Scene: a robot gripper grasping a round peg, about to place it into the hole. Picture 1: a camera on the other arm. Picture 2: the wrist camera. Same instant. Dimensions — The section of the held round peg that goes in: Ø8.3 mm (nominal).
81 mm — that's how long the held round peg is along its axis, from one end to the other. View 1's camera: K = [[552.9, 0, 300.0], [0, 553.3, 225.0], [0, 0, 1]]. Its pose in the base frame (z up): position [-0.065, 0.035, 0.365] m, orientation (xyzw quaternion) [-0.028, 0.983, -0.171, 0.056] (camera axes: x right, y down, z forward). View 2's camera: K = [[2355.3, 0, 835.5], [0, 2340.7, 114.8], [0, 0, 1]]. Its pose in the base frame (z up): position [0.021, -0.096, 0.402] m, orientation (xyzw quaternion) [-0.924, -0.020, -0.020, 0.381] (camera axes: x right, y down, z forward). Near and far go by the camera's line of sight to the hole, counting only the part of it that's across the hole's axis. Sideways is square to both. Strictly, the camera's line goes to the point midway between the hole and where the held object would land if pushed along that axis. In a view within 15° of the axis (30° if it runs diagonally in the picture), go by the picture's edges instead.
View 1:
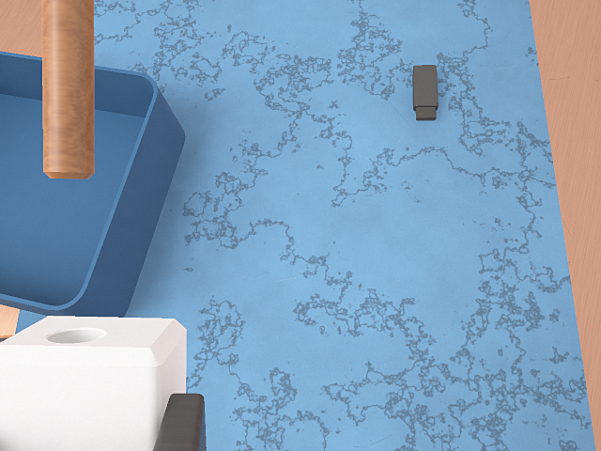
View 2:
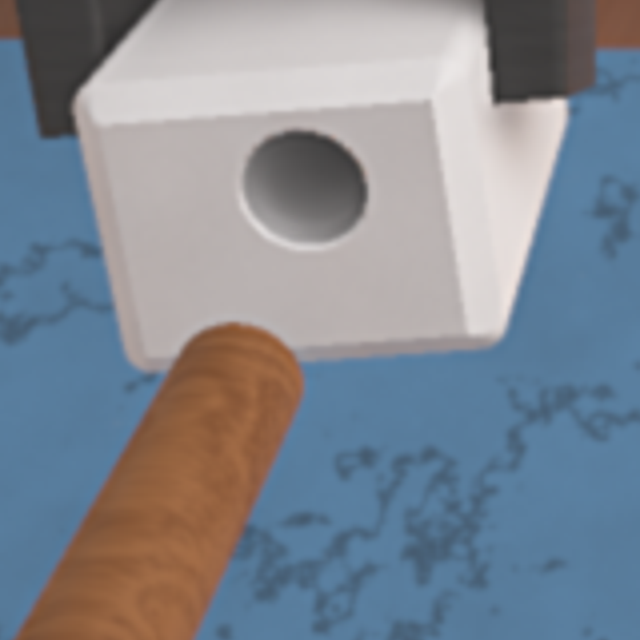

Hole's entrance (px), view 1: [76, 335]
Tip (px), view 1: [69, 178]
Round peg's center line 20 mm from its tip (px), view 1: [68, 62]
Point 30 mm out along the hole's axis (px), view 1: [75, 164]
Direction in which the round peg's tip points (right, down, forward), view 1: [-0.03, 1.00, 0.08]
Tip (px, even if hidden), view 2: [243, 373]
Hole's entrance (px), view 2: [304, 190]
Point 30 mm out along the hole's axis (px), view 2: [204, 373]
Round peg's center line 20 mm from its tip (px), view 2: [160, 535]
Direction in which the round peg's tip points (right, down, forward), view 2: [0.00, -0.36, 0.93]
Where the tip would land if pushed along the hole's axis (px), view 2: [328, 205]
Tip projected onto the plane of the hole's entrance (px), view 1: [70, 332]

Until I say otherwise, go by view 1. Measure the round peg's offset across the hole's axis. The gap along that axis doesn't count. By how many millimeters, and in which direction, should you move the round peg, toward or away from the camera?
1.9 mm toward the camera
